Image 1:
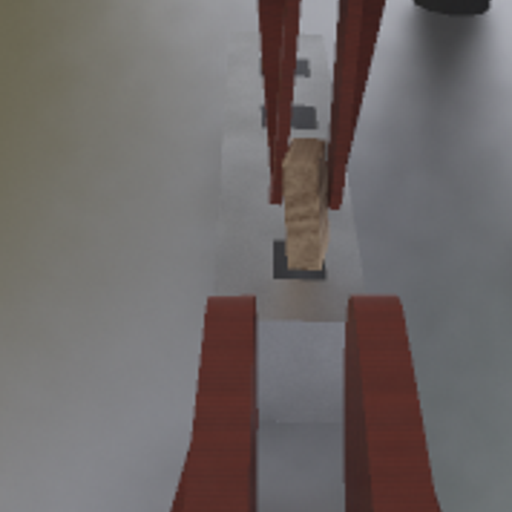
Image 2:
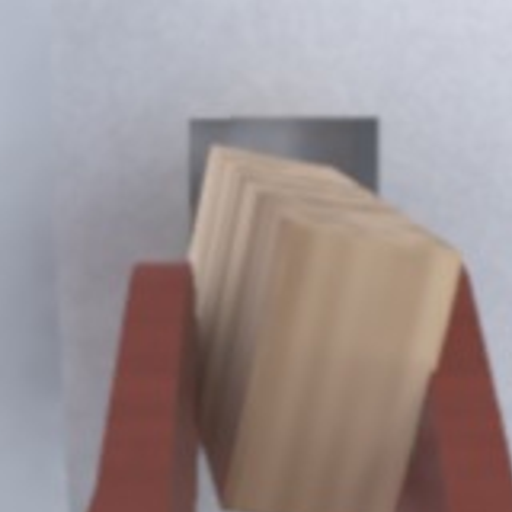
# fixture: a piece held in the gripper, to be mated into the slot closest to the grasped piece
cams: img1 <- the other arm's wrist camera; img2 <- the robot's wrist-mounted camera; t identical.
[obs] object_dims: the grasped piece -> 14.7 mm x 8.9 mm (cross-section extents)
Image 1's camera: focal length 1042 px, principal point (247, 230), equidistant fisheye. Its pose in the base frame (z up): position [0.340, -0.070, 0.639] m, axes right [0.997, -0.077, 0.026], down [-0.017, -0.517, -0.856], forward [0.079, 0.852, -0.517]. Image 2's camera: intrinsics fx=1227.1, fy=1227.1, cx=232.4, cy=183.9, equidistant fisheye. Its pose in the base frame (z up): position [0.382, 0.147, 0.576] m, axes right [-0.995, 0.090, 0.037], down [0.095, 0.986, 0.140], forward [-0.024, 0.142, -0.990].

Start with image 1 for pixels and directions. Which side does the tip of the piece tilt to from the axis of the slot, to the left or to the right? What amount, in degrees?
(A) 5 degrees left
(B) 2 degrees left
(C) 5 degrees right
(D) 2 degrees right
C
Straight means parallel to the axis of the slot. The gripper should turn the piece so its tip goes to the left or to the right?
So the tip goes to the left.
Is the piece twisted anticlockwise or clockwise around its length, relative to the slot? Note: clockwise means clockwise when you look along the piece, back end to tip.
Clockwise
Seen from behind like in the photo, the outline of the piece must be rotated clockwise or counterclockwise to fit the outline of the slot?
counterclockwise
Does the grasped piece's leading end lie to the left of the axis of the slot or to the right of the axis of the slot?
Right
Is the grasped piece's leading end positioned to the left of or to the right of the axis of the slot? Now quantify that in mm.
2.6 mm right
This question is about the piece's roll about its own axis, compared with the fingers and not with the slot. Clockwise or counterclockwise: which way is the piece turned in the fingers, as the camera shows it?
clockwise
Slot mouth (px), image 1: (299, 259)
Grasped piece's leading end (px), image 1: (308, 256)
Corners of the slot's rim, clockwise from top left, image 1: (272, 239), (322, 240), (326, 280), (273, 279)
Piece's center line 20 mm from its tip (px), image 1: (306, 191)
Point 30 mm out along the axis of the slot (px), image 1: (305, 161)
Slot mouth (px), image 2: (285, 250)
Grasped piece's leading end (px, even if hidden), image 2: (251, 254)
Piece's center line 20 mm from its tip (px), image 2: (299, 324)
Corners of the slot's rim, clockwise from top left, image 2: (188, 118), (379, 116), (376, 376), (192, 380)
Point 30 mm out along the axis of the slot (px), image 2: (332, 365)
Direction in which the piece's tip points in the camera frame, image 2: [-0.12, -0.14, 0.98]
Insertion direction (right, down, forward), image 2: [-0.04, -0.14, 0.99]
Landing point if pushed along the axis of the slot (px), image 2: (250, 251)
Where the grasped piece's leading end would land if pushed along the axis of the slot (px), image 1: (308, 259)
